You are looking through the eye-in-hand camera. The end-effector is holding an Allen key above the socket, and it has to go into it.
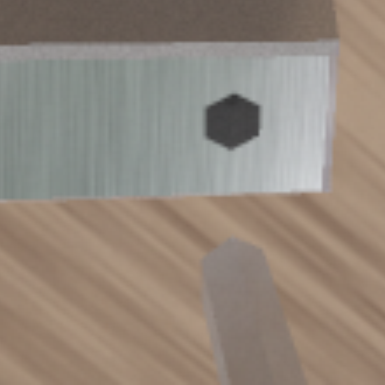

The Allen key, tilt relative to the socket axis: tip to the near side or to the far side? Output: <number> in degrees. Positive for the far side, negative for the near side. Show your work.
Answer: Tip at x=231, y=269
10 mm back along its center line: x=248, y=331
If it were straight, that would be at x=230, y=349
The difference has a component of 14.3 px to the near side
At about 9.3 px/mm, that's 14.3 / 9.3 = 1.5 mm
Its back end leans asin(1.5 / 10) = 9° that way, so its tip points to the far side
Final answer: 9
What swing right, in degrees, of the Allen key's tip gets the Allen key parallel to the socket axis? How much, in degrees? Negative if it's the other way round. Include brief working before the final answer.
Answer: Tip at x=231, y=269
10 mm back along its center line: x=248, y=331
If it were straight, that would be at x=230, y=349
The difference has a component of 17.7 px right
At about 10.64 px/mm, that's 17.7 / 10.64 = 1.7 mm
Its back end leans asin(1.7 / 10) = 10° that way, so its tip points left
Final answer: 10
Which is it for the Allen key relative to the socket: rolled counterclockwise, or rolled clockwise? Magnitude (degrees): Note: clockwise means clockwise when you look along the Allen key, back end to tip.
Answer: counterclockwise, 2 degrees
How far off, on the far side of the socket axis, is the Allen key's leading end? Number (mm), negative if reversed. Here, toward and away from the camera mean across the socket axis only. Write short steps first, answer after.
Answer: Tip at x=231, y=269, socket at x=232, y=121
Gap along the axis ≈ 23.2 mm
Pushed straight in, it lands at x=232, y=125
Its miss has a component of 4.3 px to the far side
Scale that way ≈ 7.44 px/mm
Offset = 4.3 / 7.44 = 0.6 mm
Final answer: 0.6
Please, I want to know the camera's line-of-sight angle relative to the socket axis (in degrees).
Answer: 35 degrees
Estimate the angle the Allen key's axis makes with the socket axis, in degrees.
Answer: 13 degrees
